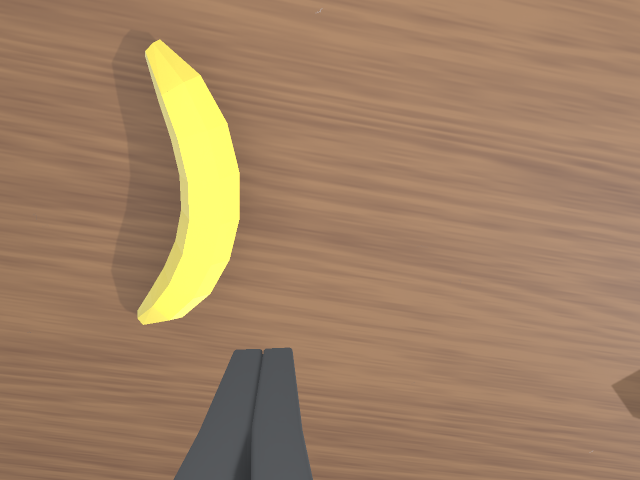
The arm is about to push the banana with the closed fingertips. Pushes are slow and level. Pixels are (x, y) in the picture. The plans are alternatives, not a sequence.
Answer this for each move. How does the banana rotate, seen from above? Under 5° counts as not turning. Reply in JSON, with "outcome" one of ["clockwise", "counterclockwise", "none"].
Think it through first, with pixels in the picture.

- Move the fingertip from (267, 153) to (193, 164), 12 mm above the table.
Center of mass: (194, 210)
Looking along the push, its line passes 25 mm right of the center of mass.
Pushing on the right turns it counterclockwise.
Answer: {"outcome": "counterclockwise"}

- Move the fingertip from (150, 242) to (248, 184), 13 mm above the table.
Center of mass: (194, 210)
Looking along the push, its line passes 3 mm right of the center of mass.
The fingertip meets that side 47° from head-on, so it slides along it, and the force ends up right of the center of mass.
That turns it counterclockwise.
Answer: {"outcome": "counterclockwise"}
